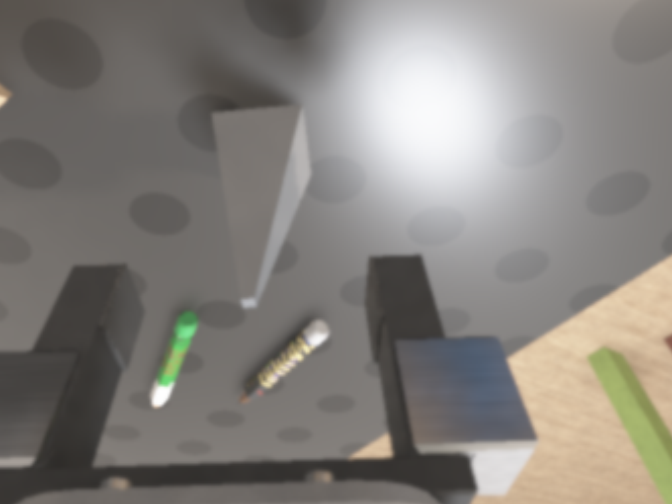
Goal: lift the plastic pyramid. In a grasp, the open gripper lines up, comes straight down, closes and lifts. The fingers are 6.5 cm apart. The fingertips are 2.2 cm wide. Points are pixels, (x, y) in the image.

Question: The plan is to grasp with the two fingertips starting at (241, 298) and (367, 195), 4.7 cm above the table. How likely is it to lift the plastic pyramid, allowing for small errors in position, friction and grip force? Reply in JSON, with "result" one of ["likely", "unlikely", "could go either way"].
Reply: {"result": "unlikely"}
